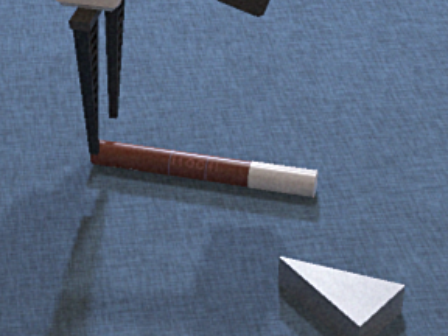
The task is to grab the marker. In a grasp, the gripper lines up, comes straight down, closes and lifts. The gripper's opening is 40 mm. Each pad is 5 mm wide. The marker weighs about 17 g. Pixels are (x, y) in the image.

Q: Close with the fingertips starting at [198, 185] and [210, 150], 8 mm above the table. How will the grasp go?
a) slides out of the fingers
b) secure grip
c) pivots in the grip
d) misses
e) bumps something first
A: b
